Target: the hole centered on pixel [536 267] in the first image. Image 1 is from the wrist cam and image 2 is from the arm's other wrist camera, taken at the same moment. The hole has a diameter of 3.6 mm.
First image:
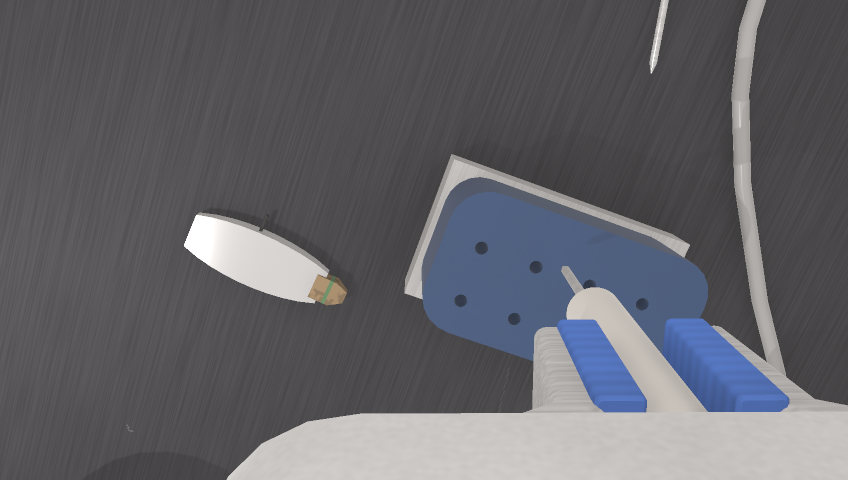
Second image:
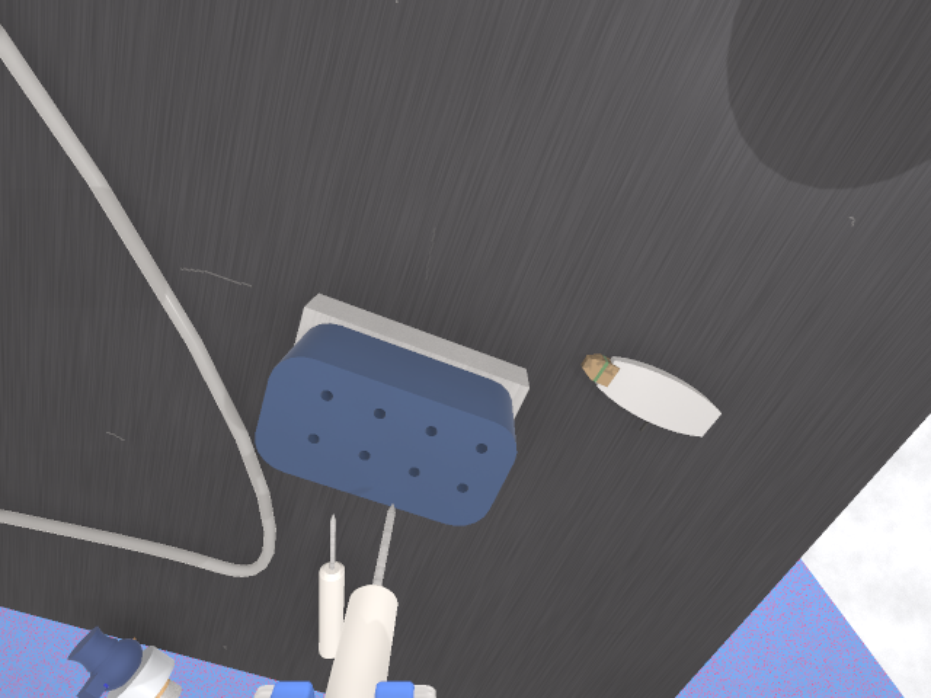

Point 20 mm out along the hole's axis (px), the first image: [551, 290]
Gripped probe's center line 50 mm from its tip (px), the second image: [358, 676]
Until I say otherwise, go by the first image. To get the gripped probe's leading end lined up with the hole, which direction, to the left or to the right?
Left
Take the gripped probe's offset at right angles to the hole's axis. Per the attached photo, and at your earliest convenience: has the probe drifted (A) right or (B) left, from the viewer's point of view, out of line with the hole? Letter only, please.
A
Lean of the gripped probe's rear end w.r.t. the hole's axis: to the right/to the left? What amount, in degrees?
Left, 2.1°
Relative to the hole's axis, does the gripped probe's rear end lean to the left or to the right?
Left
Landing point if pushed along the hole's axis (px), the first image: [554, 255]
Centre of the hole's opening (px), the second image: [414, 472]
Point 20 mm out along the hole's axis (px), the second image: [404, 518]
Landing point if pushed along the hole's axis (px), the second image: [399, 480]
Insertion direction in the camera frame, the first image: [-0.01, -0.24, 0.97]
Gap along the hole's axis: 10.8 mm
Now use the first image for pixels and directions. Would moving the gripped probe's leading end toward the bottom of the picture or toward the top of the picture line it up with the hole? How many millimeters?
Down, 3.4 mm
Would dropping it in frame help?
Yes
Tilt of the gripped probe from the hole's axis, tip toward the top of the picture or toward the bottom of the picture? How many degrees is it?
Up, 0.4°
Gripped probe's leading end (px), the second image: [393, 504]
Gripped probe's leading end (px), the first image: [563, 266]
